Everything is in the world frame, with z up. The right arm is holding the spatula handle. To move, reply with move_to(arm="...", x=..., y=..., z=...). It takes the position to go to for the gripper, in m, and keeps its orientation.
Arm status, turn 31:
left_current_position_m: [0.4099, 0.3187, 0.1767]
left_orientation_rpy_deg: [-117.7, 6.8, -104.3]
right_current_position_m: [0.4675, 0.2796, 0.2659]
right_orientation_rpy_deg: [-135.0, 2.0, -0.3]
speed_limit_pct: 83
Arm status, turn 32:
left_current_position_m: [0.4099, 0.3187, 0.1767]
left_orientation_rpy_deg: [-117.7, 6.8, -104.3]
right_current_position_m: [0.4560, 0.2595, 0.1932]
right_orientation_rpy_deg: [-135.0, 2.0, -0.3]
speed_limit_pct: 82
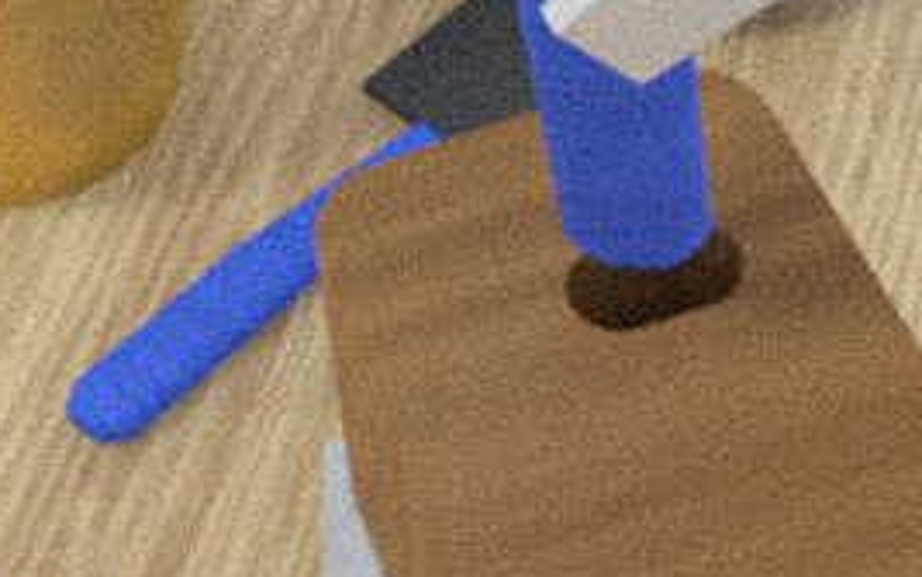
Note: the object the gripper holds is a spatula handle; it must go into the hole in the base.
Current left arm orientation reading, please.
[-117.7, 6.8, -104.3]

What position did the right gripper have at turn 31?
[0.4675, 0.2796, 0.2659]

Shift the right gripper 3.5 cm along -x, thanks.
move_to(arm="right", x=0.4210, y=0.2595, z=0.1932)
